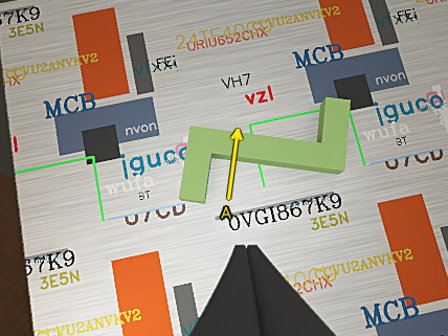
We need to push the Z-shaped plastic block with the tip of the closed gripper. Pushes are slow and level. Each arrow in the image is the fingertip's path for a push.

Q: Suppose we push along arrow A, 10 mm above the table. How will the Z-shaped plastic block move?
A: It slides, and turns clockwise by about 20° (seen from above).
